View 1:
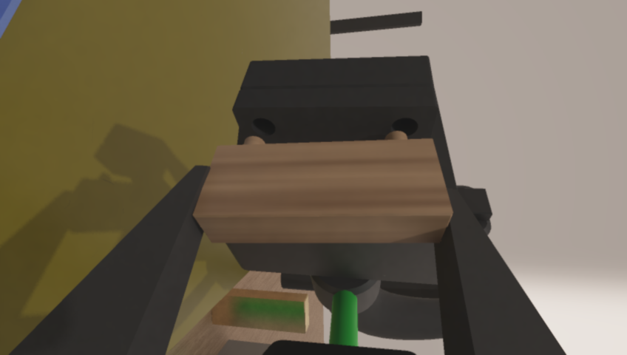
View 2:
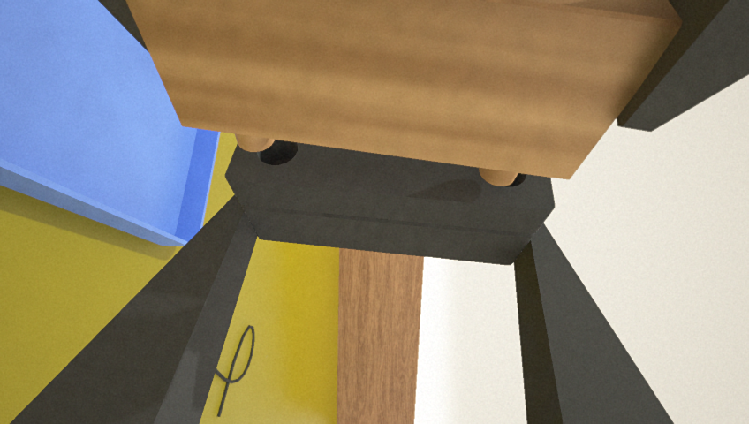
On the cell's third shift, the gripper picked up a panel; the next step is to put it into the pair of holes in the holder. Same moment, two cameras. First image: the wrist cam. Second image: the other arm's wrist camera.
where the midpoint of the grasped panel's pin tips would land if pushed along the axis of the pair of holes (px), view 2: x=375, y=168
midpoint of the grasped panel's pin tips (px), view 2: x=375, y=157

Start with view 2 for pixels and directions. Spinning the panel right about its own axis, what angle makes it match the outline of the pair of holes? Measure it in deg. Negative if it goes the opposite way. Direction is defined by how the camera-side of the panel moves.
0

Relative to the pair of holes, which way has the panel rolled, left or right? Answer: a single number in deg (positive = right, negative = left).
0
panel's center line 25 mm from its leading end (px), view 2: x=392, y=9
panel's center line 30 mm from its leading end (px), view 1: x=319, y=228

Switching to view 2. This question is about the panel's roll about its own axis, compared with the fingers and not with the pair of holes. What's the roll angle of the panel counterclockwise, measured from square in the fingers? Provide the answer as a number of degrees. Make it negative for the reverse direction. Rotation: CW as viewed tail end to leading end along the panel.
6
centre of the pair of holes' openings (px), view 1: x=331, y=127

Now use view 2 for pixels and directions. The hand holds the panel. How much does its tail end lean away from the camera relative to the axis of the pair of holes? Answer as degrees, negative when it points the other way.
4

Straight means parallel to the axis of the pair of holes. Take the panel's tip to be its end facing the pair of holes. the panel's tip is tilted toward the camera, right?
yes
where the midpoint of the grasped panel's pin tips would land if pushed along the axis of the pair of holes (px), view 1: x=324, y=132
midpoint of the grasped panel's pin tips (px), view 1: x=323, y=140
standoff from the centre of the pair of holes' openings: 3 mm

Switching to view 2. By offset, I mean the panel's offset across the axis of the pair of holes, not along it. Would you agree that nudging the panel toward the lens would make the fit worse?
Yes

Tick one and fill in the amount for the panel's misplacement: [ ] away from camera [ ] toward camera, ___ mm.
Toward camera, 2 mm
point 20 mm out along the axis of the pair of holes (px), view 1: x=325, y=183
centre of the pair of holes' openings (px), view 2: x=389, y=159
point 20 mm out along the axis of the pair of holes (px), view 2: x=394, y=64

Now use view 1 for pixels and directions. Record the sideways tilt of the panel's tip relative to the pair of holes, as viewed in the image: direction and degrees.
Left, 3°
